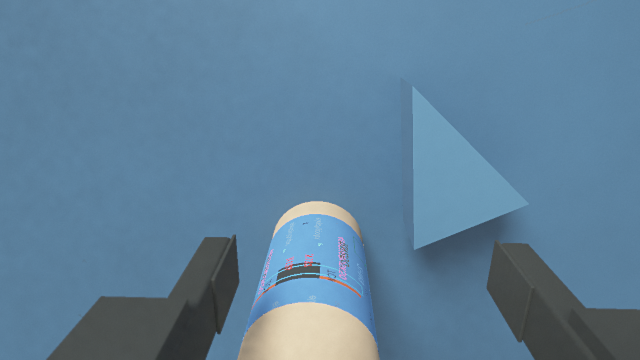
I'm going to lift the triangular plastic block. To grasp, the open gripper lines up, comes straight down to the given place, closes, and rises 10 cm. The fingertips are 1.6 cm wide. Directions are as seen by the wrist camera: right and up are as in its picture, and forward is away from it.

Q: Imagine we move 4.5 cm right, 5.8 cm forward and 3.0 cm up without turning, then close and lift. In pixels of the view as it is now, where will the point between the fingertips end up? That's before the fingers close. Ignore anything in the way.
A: (451, 165)

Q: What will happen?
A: It's held firmly, and lifts cleanly.

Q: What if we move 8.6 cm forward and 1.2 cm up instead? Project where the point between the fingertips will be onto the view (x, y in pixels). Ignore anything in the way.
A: (344, 203)

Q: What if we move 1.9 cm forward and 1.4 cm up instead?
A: (356, 209)
